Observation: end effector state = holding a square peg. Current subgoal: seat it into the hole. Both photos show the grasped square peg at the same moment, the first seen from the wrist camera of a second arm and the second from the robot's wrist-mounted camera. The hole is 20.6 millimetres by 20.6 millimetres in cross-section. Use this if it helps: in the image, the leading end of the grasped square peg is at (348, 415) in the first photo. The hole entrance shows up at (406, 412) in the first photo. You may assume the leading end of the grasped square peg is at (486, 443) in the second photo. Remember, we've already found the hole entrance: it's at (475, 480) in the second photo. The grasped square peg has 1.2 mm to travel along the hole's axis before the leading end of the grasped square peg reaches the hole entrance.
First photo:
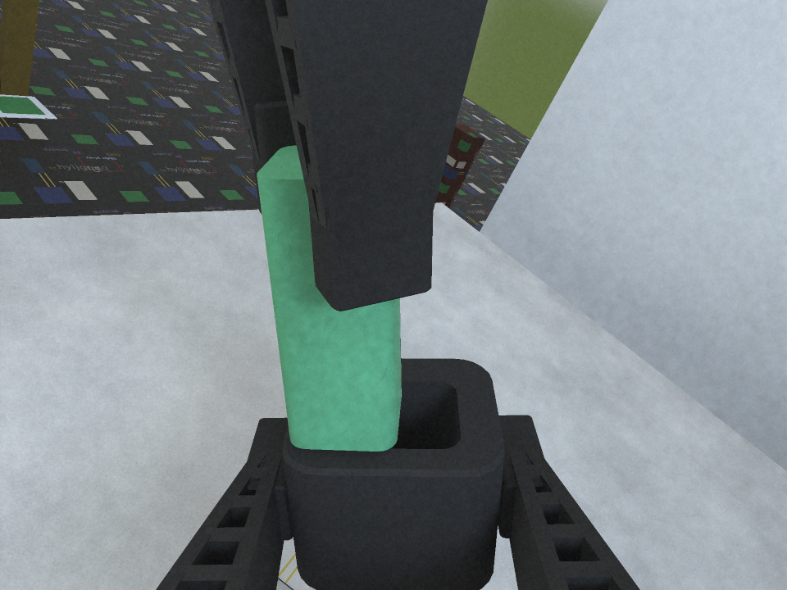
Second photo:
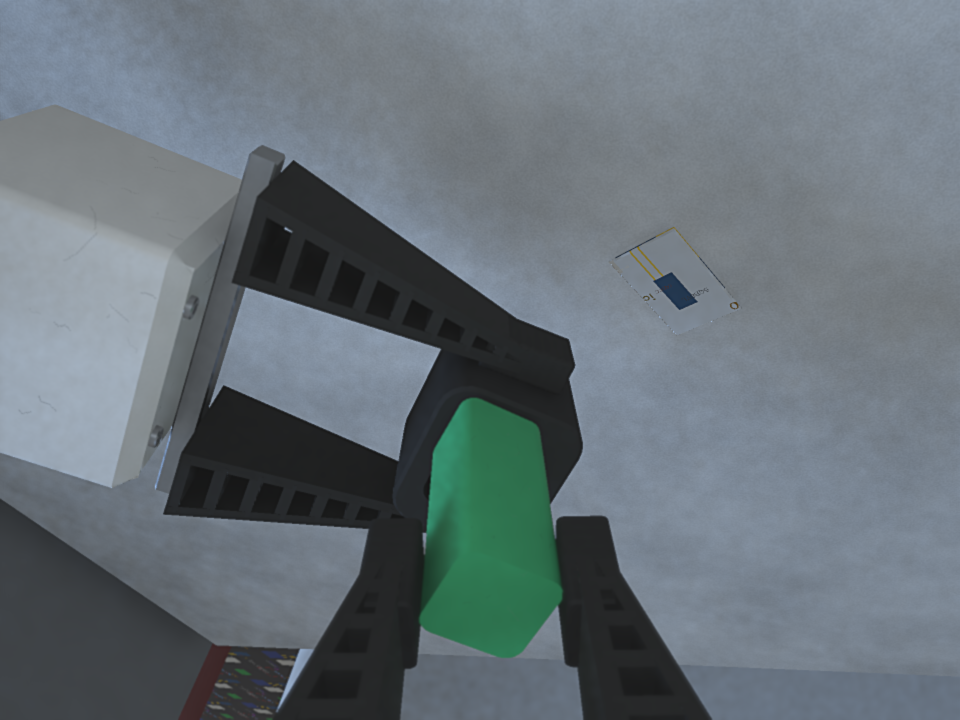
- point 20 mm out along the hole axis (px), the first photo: (405, 325)
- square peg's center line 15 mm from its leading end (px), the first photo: (343, 349)
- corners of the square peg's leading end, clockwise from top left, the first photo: (307, 383), (402, 385), (396, 452), (286, 448)
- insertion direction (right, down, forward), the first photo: [0.01, 0.88, 0.47]
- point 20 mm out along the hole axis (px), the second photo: (474, 537)
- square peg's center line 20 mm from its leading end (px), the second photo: (487, 498)
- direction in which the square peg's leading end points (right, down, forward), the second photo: [-0.01, -0.46, 0.89]
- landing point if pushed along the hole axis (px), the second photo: (486, 441)
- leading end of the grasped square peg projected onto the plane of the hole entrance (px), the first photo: (348, 419)
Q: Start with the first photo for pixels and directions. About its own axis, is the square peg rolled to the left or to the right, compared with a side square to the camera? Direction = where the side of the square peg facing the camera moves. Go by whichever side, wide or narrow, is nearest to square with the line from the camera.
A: left
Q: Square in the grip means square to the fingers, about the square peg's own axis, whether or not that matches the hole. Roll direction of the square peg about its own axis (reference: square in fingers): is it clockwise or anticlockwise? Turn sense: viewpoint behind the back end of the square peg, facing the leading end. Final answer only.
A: clockwise
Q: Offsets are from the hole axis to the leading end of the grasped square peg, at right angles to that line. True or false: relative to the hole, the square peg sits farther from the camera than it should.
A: False
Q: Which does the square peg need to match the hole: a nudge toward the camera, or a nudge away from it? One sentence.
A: It needs a nudge away from the camera.
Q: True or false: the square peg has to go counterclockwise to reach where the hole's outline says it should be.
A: True.
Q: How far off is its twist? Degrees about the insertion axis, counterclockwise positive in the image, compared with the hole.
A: -2
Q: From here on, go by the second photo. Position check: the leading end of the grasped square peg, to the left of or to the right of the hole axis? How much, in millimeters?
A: 2.5 mm right
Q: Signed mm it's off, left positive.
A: -2.5 mm
